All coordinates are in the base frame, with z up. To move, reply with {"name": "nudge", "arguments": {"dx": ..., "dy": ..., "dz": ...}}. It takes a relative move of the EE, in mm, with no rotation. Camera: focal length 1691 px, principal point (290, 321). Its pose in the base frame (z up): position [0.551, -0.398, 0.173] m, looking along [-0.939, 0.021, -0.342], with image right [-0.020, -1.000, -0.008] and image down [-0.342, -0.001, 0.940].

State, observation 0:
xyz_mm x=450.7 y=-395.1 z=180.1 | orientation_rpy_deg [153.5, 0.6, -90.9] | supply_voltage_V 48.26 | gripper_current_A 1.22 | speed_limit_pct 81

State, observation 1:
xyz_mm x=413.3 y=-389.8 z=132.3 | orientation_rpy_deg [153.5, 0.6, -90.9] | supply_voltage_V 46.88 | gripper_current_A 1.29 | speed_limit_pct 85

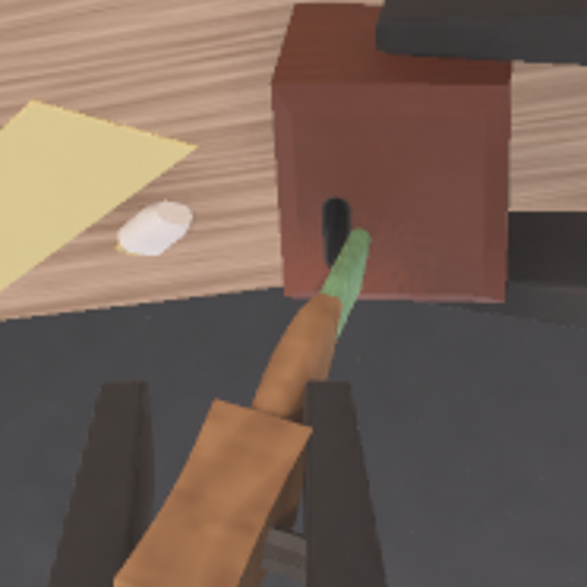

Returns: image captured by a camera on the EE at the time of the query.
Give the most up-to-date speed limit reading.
85%
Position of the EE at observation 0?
x=450.7 y=-395.1 z=180.1
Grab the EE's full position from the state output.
x=413.3 y=-389.8 z=132.3
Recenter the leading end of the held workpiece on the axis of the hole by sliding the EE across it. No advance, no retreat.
{"name": "nudge", "arguments": {"dx": -0.4, "dy": 2.3, "dz": 0.0}}
